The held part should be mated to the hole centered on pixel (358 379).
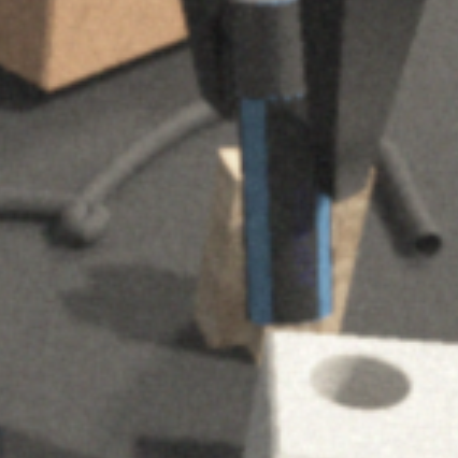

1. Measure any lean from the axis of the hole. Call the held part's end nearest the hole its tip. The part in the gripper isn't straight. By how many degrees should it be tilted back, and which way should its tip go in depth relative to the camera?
14.4°, tip away from the camera
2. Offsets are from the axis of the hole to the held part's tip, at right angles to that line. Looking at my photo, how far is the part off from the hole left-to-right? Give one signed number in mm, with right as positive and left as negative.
-13 mm
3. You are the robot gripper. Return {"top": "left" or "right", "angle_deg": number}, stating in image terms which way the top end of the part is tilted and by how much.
{"top": "left", "angle_deg": 13.0}
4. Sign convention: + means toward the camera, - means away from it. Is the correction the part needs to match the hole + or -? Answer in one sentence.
The correction is -.
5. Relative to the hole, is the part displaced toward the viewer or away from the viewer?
Toward the viewer
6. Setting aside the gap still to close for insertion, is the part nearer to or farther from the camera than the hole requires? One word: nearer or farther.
nearer
